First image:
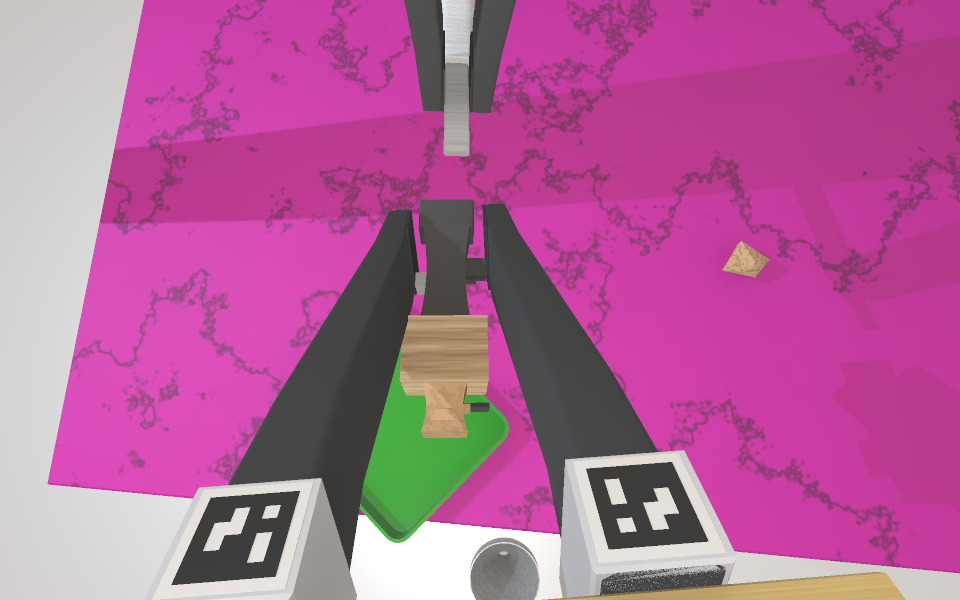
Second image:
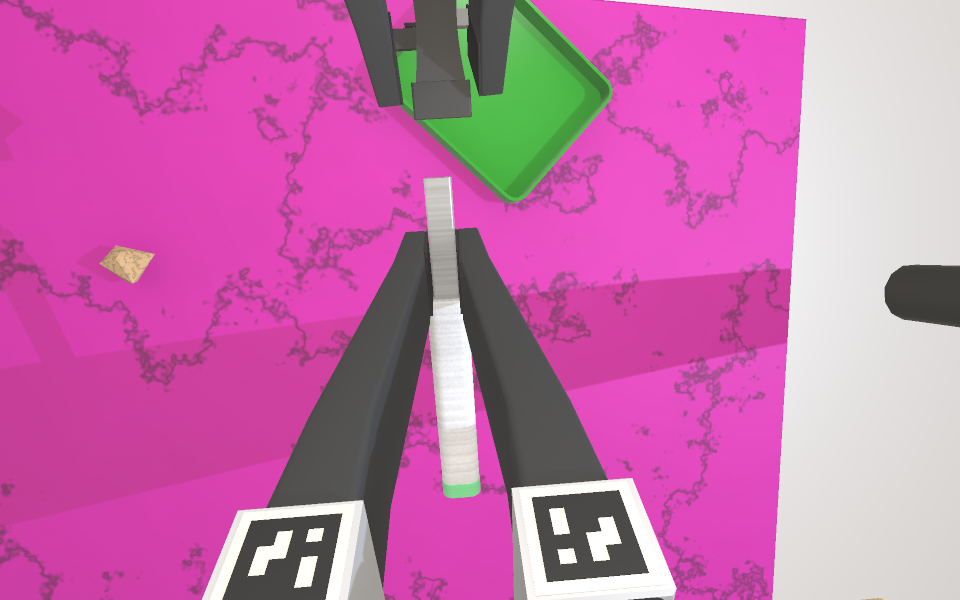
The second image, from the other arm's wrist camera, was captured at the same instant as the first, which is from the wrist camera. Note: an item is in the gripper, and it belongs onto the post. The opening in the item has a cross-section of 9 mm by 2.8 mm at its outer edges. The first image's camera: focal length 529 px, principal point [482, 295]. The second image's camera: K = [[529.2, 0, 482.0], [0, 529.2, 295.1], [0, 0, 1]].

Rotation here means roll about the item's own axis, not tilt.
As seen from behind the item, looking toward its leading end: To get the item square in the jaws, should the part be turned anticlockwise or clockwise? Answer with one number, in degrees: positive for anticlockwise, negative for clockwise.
2
